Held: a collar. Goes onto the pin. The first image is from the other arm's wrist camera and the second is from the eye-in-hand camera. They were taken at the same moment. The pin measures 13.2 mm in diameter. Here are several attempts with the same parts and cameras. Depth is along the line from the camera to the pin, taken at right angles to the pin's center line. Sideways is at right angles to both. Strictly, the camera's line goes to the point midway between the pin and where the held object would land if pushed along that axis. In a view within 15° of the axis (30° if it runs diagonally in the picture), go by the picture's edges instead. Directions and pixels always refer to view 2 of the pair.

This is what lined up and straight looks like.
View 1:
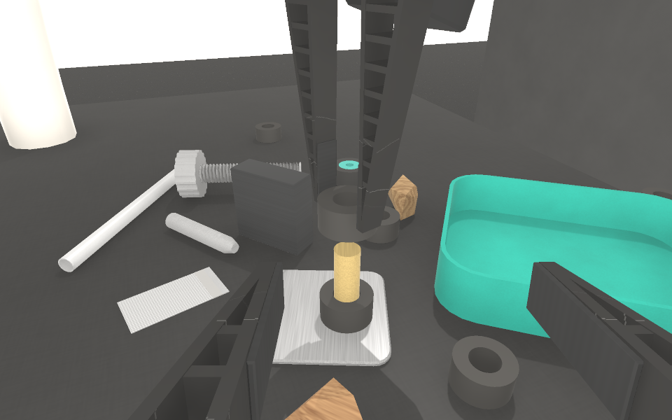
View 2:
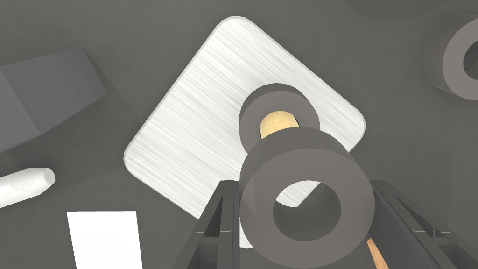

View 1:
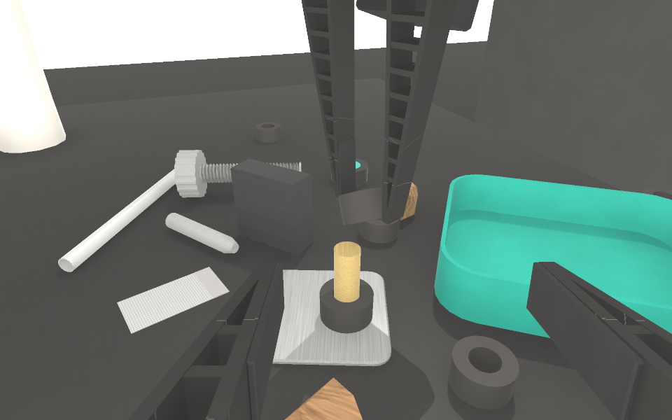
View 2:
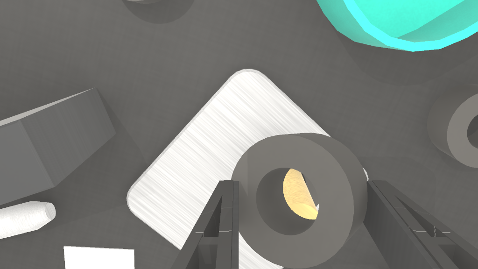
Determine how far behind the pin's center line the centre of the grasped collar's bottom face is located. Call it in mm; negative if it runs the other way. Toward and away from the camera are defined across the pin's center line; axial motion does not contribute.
-14.0

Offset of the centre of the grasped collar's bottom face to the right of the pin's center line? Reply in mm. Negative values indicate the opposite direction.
6.0

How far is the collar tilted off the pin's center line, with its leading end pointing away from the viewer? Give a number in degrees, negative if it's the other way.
24
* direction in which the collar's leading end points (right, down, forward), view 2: [0.51, -0.03, 0.86]
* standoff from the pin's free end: 10.3 mm

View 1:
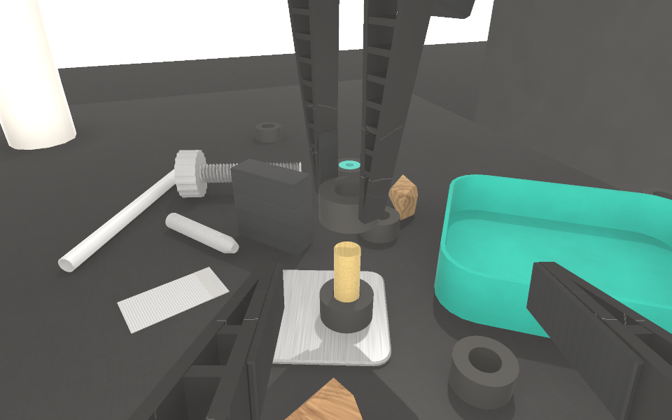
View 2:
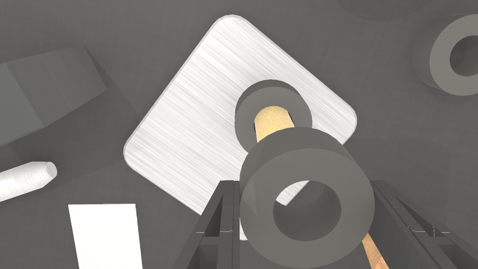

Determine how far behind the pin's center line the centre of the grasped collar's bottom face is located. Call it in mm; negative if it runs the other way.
0.9

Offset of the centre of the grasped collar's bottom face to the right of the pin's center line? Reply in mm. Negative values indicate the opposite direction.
1.5

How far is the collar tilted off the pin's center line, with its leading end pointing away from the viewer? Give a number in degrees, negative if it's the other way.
0
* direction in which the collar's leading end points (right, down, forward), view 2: [0.00, -0.31, 0.95]
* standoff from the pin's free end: 18.4 mm
